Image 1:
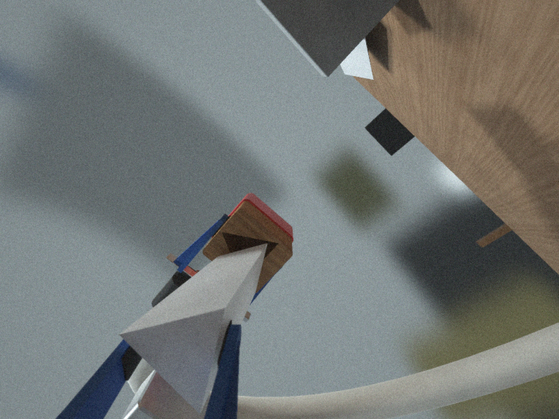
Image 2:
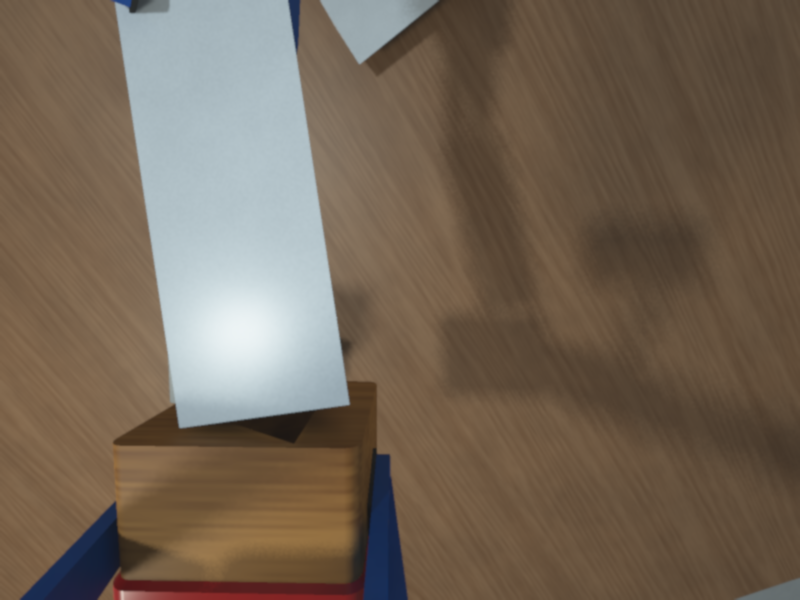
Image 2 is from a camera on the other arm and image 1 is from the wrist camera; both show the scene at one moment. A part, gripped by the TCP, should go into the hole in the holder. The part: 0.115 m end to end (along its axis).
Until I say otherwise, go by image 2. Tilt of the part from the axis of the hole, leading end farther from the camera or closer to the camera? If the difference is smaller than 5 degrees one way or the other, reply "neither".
Closer
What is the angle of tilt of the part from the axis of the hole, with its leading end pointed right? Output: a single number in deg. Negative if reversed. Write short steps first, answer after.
Leading end at (281,402)
50 mm back along its center line: (253,214)
If it were straight, that would be at (277,209)
The difference has a component of 24.8 px left
At about 4.12 px/mm, that's 24.8 / 4.12 = 6.0 mm
Its back end leans asin(6.0 / 50) = 7° that way, so its leading end points right
Final answer: 7
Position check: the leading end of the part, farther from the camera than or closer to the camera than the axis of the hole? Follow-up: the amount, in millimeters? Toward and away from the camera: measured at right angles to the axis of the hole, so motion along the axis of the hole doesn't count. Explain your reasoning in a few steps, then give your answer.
Image 2: leading end at (281,402), hole at (271,406)
Image 1: leading end at (246,264), hole at (247,253)
Let g be the gap along the axis, d the offset away from image 2's camera, and s the offset to the right in image 2
s ≈ 2.8 mm
In image 2 it looks 0.7 mm out along the axis: 0.94 g + 0.33 d = 0.7
In image 1 it looks 8.3 mm out along the axis: 0.41 g - 0.91 d + 0.04 s = 8.3
Solving: g = 3.4 mm, d = -7.5 mm
Final answer: Closer, 7.5 mm
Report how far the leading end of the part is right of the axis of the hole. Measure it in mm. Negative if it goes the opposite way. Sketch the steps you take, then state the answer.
Leading end at (281,402), hole at (271,406)
Gap along the axis ≈ 3.3 mm
Pushed straight in, it lands at (282,414)
Its miss has a component of 10.7 px right
Scale that way ≈ 3.89 px/mm
Offset = 10.7 / 3.89 = 2.8 mm
Final answer: 2.8
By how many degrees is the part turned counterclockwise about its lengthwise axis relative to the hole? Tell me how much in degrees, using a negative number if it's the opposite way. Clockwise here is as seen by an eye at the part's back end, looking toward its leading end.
28
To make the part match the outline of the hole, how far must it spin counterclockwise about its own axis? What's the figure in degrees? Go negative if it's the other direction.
-28
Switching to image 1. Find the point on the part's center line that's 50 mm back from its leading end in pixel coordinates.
(229,287)
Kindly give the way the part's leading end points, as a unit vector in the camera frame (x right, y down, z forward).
[0.08, -0.07, 0.99]
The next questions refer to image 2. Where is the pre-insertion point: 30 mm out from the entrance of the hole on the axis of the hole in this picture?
(268,299)
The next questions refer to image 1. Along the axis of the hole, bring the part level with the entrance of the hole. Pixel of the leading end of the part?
(247,262)
